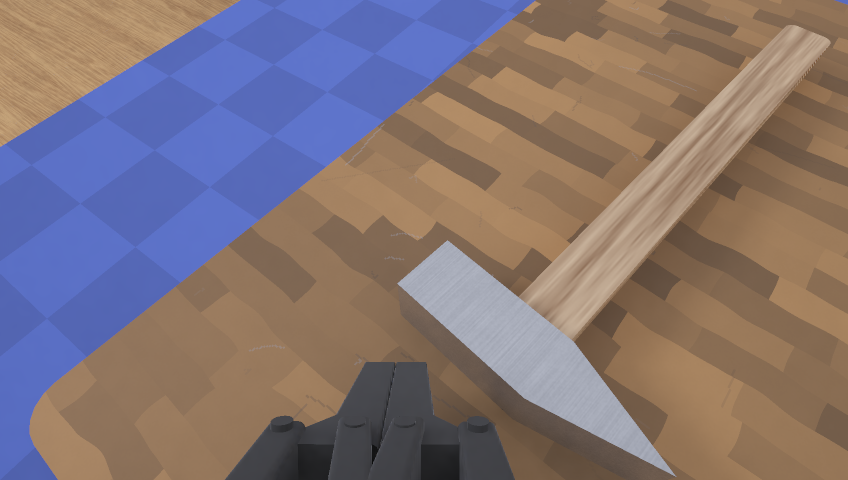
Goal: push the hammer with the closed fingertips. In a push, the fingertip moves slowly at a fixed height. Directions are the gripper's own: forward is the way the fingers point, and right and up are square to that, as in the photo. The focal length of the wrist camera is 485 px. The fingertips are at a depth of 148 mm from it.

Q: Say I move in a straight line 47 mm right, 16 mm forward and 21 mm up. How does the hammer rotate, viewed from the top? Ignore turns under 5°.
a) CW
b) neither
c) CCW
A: b

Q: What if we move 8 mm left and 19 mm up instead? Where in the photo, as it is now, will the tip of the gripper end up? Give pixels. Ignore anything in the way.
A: [368, 330]

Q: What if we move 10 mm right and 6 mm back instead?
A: [428, 399]

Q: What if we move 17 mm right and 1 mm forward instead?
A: [449, 390]

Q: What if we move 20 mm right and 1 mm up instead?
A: [462, 389]

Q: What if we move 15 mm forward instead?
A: [398, 374]

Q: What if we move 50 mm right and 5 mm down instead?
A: [559, 409]
